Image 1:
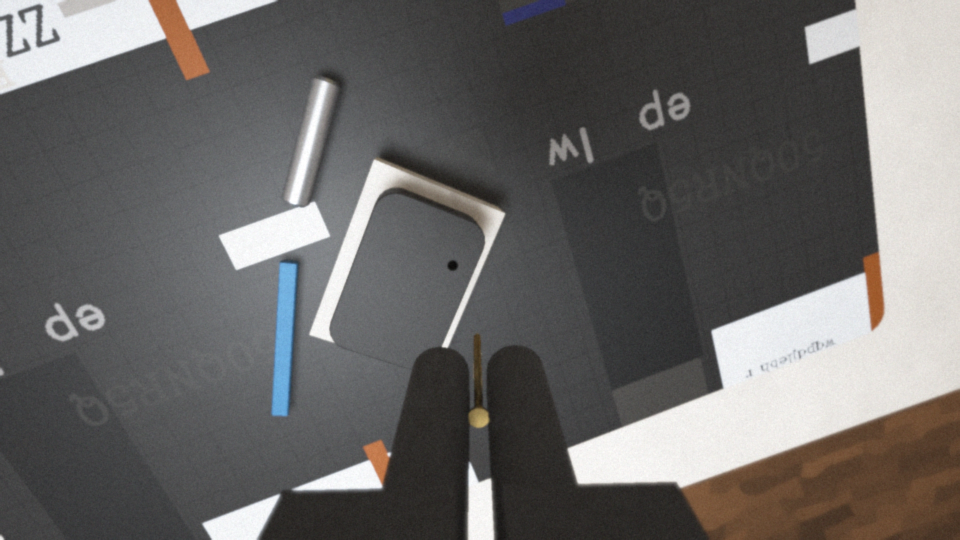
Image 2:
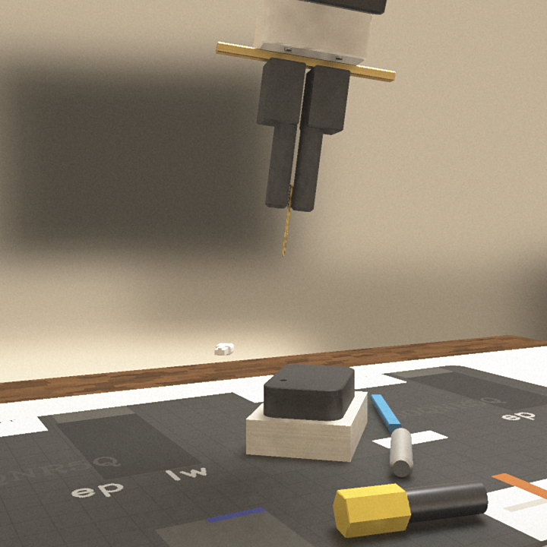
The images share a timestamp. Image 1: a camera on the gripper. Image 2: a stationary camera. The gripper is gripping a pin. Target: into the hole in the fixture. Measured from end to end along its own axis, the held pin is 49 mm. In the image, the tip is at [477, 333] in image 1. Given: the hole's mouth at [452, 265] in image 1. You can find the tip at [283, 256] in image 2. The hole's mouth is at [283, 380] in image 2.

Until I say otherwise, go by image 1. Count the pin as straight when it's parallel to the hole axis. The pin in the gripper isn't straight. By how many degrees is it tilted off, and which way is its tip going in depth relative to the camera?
3°, tip away from the camera
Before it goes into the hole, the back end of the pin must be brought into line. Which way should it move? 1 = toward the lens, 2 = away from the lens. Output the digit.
2
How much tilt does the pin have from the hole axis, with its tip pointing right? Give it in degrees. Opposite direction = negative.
+7
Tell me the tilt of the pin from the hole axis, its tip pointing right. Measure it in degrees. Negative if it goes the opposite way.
+7
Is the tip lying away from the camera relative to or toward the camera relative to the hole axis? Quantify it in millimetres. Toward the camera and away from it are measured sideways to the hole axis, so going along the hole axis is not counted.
toward, 0.8 mm
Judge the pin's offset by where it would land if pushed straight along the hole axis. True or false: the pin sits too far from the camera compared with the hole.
False
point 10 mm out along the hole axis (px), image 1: [454, 271]
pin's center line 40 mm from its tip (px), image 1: [478, 398]
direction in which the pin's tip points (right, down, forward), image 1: [-0.01, -0.26, 0.97]
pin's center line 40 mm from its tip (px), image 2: [290, 197]
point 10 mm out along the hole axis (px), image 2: [283, 365]
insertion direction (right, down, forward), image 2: [0.00, 1.00, 0.07]
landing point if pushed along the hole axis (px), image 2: [283, 380]
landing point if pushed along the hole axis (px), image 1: [452, 263]
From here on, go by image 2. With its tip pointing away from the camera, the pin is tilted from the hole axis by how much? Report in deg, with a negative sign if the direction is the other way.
-1
